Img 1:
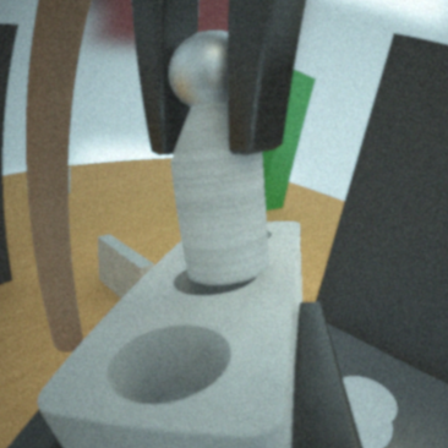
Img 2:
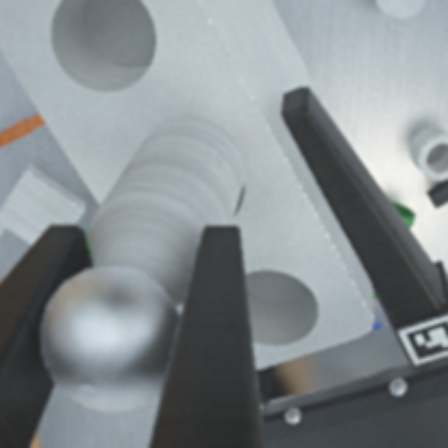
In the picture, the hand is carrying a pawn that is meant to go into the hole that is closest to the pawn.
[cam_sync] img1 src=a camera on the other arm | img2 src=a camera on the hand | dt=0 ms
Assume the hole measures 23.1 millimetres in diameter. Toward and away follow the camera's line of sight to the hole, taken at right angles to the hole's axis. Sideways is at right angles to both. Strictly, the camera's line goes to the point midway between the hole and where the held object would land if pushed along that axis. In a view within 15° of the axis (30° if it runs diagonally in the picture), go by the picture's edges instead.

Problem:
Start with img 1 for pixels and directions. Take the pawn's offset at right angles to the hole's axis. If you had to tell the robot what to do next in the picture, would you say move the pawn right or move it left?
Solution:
I'd say move it left.
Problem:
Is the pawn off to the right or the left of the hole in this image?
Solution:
The right
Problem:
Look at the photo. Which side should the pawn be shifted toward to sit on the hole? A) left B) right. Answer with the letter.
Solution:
A
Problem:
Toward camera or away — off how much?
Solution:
3.1 mm away from the camera.
